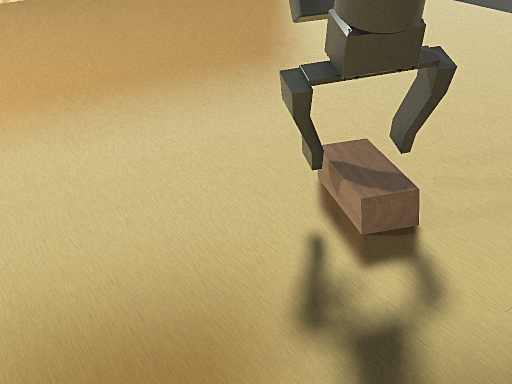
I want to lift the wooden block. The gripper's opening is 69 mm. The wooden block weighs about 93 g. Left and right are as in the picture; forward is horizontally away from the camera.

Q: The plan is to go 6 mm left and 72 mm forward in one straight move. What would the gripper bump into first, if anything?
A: Nothing
